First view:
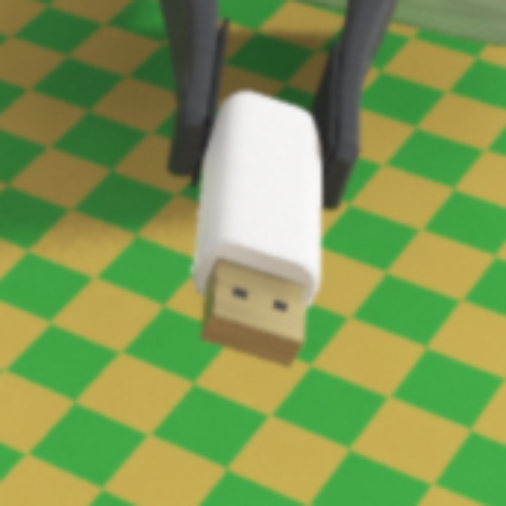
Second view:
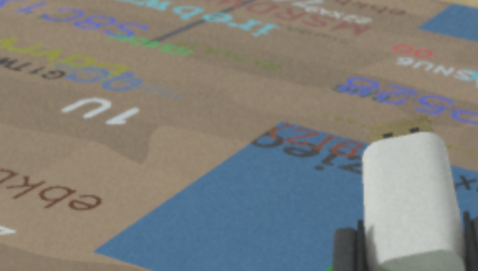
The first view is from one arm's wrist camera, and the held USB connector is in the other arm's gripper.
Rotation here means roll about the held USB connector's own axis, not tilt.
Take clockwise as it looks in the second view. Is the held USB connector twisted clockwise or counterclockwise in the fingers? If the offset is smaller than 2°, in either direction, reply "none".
counterclockwise
